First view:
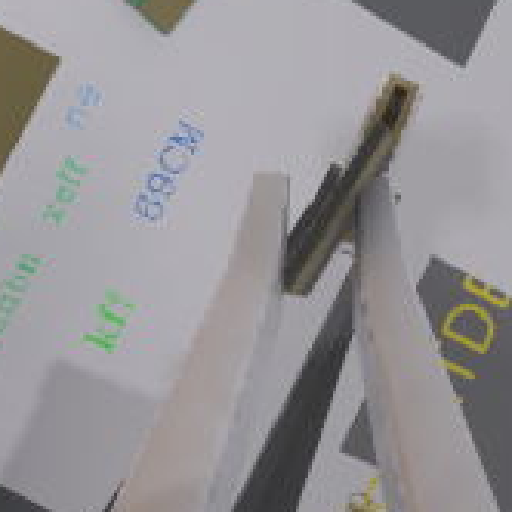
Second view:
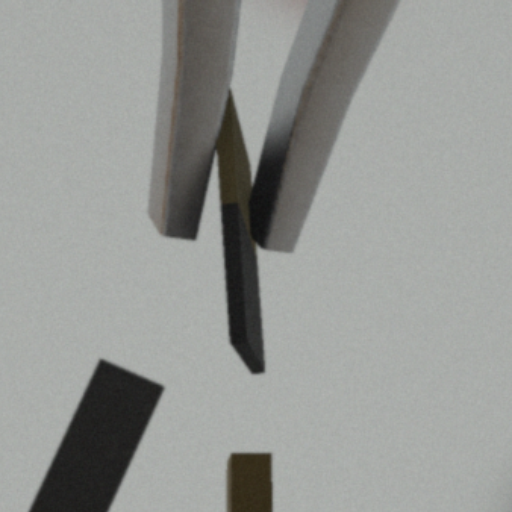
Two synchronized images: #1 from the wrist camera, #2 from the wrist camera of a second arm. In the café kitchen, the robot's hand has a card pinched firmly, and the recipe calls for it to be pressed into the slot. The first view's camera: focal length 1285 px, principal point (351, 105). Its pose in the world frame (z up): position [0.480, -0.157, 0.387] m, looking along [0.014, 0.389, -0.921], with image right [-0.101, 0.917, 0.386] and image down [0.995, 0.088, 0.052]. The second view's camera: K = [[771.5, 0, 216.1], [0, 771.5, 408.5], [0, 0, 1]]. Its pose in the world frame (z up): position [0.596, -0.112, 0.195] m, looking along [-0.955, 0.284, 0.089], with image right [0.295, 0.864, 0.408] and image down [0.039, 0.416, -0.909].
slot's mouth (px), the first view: (373, 156)
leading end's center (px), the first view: (344, 223)
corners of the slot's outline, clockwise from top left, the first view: (395, 84), (409, 89), (350, 230), (336, 224)
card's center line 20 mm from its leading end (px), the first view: (337, 213)
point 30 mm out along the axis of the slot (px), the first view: (381, 135)
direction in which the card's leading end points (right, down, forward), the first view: [0.04, 0.16, 0.99]
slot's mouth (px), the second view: (246, 458)
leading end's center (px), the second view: (249, 360)
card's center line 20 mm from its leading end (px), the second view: (239, 213)
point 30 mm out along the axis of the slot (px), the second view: (246, 257)
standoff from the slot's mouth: 12.2 mm
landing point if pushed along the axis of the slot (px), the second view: (249, 453)
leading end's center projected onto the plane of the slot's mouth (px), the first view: (343, 227)
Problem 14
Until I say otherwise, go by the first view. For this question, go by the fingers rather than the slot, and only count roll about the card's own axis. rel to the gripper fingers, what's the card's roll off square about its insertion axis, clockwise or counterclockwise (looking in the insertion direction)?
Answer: clockwise
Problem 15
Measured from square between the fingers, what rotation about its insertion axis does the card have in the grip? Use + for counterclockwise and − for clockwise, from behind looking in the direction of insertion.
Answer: -29.5°
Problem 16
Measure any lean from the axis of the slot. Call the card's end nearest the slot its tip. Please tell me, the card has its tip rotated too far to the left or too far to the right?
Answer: Too far to the right.
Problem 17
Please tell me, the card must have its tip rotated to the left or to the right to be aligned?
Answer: To the left.
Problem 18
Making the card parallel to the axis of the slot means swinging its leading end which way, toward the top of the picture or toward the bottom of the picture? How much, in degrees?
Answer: 1.4 degrees up
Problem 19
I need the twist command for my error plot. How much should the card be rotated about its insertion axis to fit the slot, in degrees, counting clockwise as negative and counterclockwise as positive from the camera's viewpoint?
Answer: 9.0°
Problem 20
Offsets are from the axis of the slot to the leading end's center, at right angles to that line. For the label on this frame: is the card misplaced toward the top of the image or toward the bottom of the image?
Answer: Bottom
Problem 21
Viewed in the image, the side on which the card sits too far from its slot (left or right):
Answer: Left
